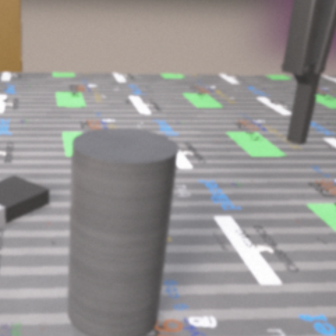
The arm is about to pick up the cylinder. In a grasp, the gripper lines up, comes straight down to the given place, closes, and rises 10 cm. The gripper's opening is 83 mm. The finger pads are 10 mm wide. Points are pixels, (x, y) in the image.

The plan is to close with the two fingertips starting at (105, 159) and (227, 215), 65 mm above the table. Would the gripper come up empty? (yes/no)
yes
